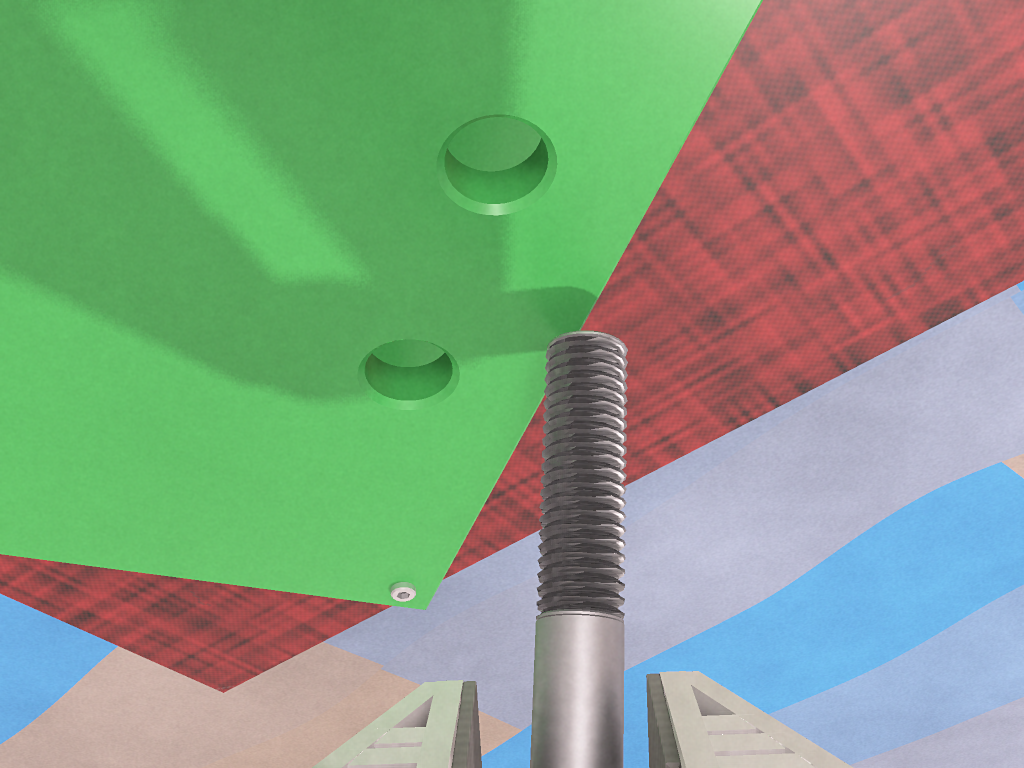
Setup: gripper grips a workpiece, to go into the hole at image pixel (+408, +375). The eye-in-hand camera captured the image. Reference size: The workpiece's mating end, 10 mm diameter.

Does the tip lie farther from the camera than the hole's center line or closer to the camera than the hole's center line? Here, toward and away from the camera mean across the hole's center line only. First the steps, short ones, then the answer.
Tip at (586, 346), hole at (408, 375)
Gap along the axis ≈ 3.9 mm
Pushed straight in, it lands at (582, 324)
Its miss has a component of 35.5 px closer to the camera
Scale that way ≈ 5.63 px/mm
Offset = 35.5 / 5.63 = 6.3 mm
Answer: Closer
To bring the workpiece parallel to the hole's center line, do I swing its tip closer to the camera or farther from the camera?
Farther
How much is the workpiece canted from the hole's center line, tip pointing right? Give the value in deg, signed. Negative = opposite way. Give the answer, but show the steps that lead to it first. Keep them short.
Tip at (586, 346)
30 mm back along its center line: (580, 591)
If it were straight, that would be at (622, 551)
The difference has a component of 38.2 px left
At about 9.37 px/mm, that's 38.2 / 9.37 = 4.1 mm
Its tail end leans asin(4.1 / 30) = 8° that way, so its tip points right
Answer: 8
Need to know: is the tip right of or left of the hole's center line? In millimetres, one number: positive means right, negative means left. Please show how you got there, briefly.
Tip at (586, 346), hole at (408, 375)
Gap along the axis ≈ 3.9 mm
Pushed straight in, it lands at (582, 324)
Its miss has a component of 177.8 px right
Scale that way ≈ 7.94 px/mm
Offset = 177.8 / 7.94 = 22.4 mm
Answer: 22.4
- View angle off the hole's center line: 46°
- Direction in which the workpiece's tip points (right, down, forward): [0.05, -0.92, 0.40]
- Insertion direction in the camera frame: [-0.07, -0.72, 0.69]
